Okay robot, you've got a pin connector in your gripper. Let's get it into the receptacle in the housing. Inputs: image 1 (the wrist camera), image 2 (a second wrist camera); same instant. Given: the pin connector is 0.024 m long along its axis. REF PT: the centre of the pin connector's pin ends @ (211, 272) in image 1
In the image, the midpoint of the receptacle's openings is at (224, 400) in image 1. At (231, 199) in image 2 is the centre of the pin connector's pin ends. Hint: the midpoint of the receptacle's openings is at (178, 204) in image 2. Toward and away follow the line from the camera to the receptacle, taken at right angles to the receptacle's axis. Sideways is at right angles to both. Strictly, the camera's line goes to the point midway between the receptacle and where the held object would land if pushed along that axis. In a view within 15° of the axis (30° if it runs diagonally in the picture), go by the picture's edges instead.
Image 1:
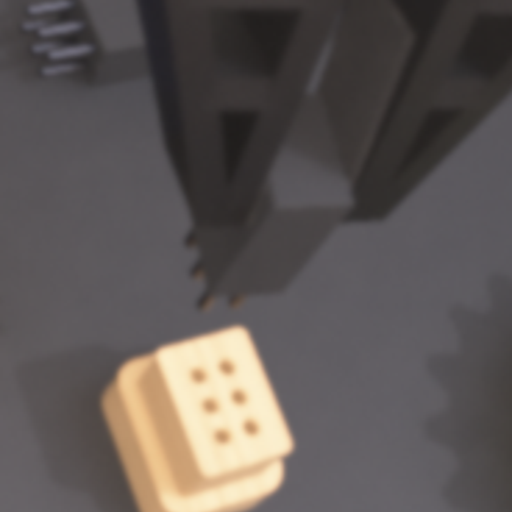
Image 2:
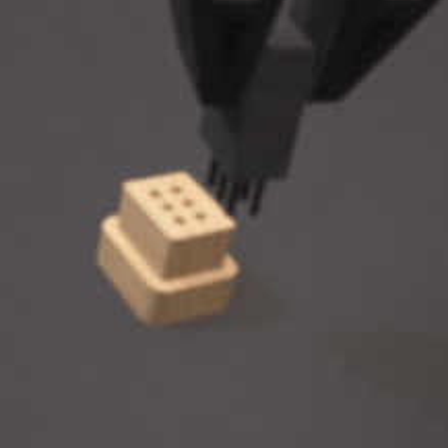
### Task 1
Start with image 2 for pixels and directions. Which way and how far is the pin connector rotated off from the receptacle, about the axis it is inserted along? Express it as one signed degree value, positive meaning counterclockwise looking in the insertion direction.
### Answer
-12°
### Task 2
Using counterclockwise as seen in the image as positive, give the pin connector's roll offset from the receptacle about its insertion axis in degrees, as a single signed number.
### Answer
-12
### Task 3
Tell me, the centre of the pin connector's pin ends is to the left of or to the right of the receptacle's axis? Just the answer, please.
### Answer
right
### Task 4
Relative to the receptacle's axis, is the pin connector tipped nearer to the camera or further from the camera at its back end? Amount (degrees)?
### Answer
0 degrees
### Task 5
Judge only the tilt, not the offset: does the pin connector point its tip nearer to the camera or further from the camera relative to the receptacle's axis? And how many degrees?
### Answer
0 degrees
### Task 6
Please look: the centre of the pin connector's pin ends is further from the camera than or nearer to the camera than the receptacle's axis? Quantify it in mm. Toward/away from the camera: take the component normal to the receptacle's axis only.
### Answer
8.6 mm nearer
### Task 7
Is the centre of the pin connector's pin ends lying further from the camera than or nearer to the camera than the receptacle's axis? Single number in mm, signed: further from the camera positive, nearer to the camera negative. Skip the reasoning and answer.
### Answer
-8.6
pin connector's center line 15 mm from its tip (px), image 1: (263, 200)
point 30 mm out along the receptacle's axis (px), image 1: (344, 268)
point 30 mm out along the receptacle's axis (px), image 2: (215, 8)
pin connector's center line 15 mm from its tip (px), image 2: (254, 97)
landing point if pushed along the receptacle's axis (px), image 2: (219, 248)
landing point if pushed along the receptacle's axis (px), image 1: (186, 306)
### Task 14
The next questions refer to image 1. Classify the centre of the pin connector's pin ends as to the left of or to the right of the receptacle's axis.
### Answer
left
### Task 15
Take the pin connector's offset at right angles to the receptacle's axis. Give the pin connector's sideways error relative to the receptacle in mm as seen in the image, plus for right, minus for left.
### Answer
-9.6 mm
